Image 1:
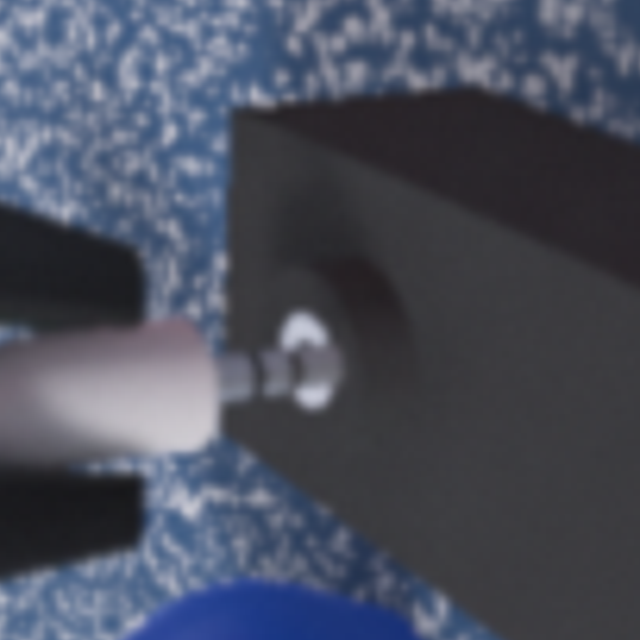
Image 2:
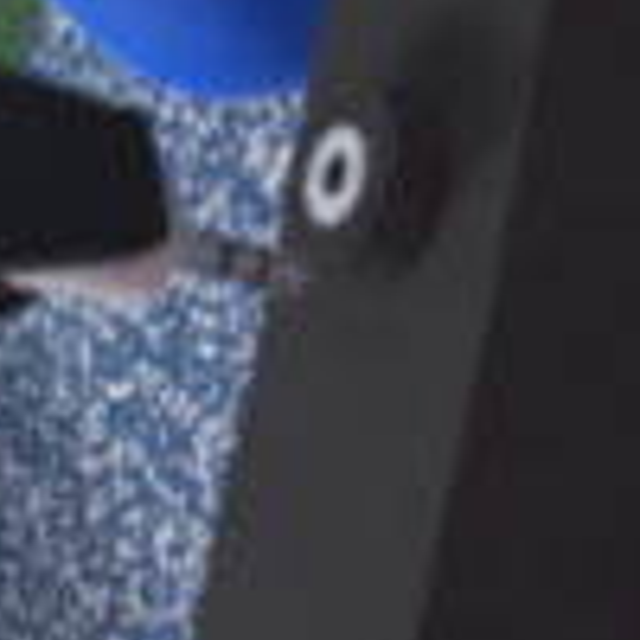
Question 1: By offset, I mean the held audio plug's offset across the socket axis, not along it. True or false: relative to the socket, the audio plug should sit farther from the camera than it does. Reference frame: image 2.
True
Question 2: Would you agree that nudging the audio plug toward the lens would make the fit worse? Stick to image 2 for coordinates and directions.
Yes
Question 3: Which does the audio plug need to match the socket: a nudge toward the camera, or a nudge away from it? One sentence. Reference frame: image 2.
It needs a nudge away from the camera.
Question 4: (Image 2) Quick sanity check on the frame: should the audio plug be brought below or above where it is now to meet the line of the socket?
Above
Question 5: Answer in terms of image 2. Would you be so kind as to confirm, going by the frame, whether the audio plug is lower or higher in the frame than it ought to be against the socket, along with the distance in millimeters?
Lower, 8.6 mm
